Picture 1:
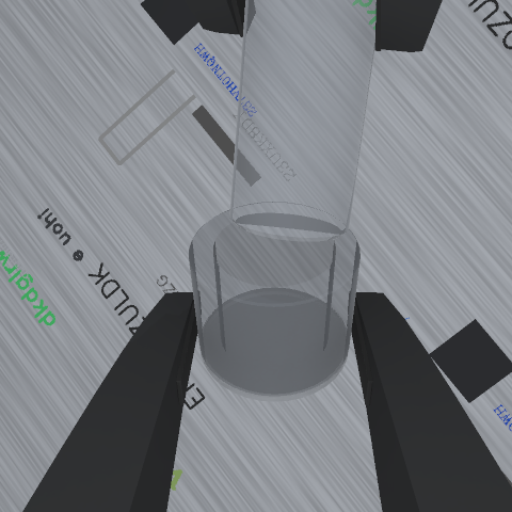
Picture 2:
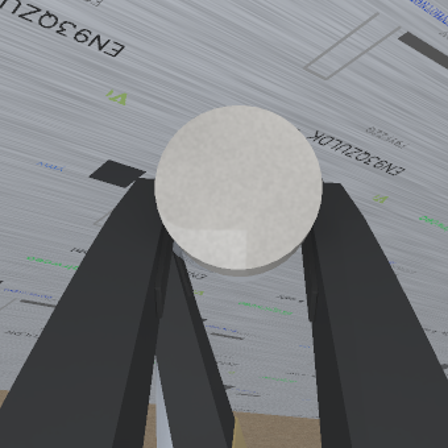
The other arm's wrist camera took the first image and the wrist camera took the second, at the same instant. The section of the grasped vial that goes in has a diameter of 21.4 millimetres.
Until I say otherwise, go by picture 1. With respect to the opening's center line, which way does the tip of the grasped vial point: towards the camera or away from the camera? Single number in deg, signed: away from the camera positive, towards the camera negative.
-20.4
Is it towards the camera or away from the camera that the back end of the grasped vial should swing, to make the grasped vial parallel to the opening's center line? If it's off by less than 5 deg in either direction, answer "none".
Towards
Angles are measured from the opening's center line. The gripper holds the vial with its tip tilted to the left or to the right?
The tip is tilted to the left.
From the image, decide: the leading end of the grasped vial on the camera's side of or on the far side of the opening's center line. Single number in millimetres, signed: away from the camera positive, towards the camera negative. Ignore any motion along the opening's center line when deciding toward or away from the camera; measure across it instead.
-6
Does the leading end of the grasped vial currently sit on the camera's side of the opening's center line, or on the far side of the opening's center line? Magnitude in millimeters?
6 mm to the camera's side
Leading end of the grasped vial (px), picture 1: (288, 226)
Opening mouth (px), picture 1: (274, 246)
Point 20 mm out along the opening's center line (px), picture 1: (274, 155)
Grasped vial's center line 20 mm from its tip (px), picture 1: (301, 111)
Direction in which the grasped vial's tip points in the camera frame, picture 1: [-0.10, 0.95, 0.31]
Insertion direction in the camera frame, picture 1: [0.00, 0.79, 0.62]
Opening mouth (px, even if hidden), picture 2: (224, 206)
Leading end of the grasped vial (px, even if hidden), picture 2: (242, 235)
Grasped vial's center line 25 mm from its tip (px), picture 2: (240, 217)
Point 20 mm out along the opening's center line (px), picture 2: (222, 223)
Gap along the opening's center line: 9 mm
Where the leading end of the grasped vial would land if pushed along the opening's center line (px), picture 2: (242, 226)
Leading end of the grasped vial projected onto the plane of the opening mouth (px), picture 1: (288, 265)
